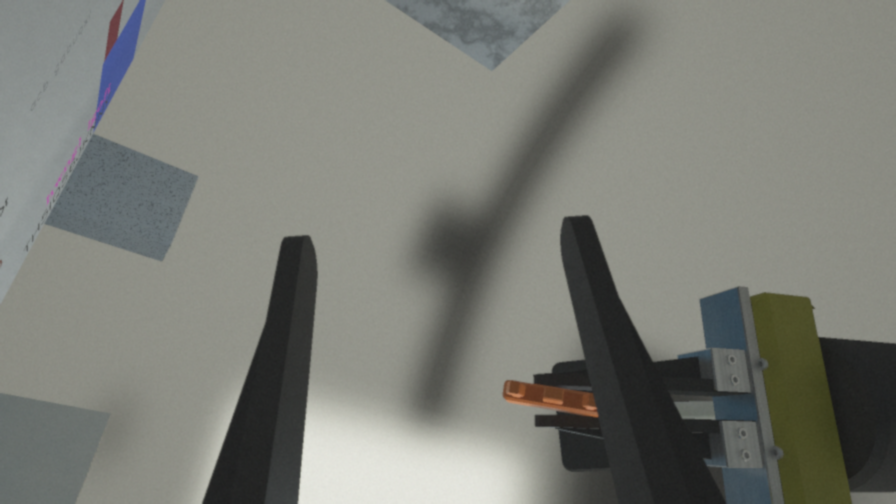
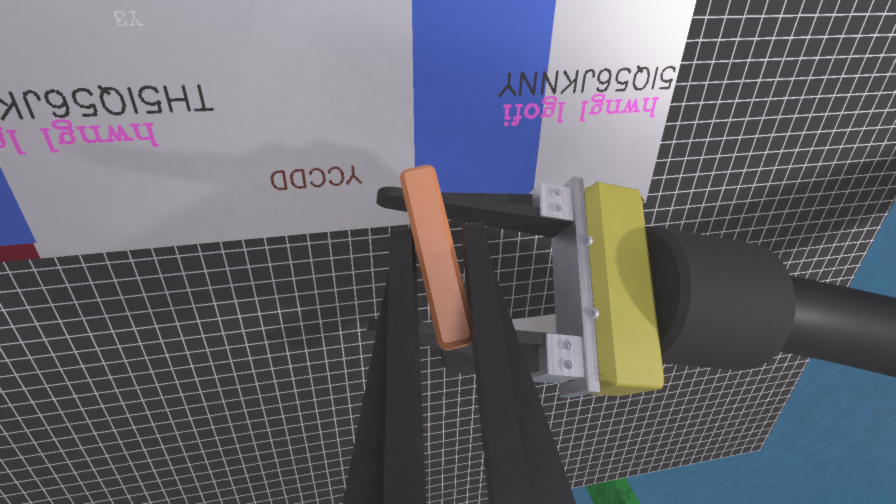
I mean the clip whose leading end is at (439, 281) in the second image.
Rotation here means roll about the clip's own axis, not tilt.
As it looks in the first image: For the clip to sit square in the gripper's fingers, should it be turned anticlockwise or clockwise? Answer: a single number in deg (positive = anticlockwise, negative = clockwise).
9
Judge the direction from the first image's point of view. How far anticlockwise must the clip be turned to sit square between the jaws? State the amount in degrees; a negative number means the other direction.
9
